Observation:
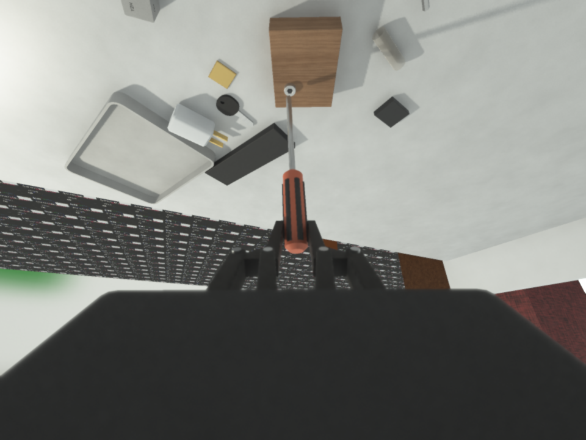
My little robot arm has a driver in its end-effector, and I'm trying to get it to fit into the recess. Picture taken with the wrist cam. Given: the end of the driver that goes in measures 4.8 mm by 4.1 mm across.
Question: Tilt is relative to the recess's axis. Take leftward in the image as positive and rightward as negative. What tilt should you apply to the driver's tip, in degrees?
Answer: -2°
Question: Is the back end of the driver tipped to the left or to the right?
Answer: right
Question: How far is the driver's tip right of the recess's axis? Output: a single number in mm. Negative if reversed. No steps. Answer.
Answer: -1
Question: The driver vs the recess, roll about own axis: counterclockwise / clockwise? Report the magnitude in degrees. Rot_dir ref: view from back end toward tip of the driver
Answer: Can't tell exactly from this view: probably between 22° clockwise and 27° counterclockwise. I'd look again from closer, or from another side.
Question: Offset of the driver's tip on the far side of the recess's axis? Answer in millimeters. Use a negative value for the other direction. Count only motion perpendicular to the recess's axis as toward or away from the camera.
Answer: 1
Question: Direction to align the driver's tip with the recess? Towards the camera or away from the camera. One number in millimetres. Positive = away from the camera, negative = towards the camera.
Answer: -1
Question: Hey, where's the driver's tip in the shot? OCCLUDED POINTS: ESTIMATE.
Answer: (288, 97)
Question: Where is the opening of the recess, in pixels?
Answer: (289, 91)
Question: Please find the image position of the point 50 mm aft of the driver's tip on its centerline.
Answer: (290, 138)
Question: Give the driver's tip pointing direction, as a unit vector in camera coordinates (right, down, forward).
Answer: [-0.04, -0.90, 0.44]
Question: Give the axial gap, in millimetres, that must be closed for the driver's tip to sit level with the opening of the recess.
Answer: 7 mm
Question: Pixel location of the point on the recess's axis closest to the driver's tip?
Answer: (289, 96)
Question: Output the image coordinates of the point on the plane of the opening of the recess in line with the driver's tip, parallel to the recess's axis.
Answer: (288, 92)
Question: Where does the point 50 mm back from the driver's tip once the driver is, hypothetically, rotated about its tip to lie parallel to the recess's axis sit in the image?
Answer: (288, 138)
